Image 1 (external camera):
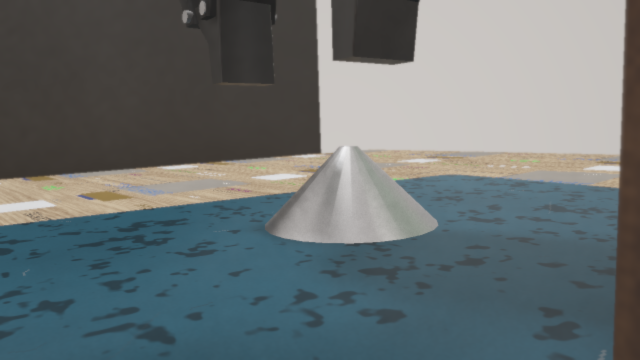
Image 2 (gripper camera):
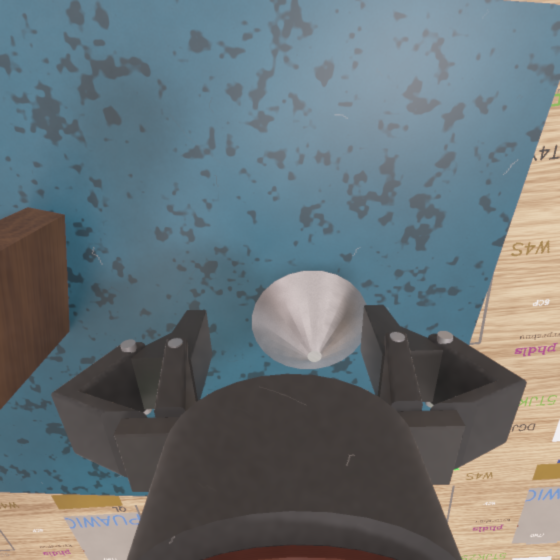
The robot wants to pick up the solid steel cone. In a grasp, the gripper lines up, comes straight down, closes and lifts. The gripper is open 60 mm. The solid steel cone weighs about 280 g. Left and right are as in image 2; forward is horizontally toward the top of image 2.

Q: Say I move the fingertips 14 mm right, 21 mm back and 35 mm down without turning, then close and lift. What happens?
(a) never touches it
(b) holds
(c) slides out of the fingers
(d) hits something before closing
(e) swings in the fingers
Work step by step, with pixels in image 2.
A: Open fingertips: [252, 327] and [371, 324]
Their height above the table: 18 mm
Way in: clear.
The fingers overlap it by 11 mm from their tips.
They meet a corner or a slope.
That's too steep for friction to hold.
Answer: c

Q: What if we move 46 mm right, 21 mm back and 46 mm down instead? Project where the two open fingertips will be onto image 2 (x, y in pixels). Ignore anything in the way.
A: [314, 316] and [428, 313]

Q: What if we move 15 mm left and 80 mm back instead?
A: [193, 468] and [315, 465]

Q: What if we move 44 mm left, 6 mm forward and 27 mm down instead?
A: [119, 288] and [252, 284]

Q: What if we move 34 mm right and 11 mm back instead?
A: [294, 355] and [442, 351]

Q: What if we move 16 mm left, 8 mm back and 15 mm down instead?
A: [179, 328] and [315, 324]

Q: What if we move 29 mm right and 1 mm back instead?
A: [283, 334] and [435, 330]
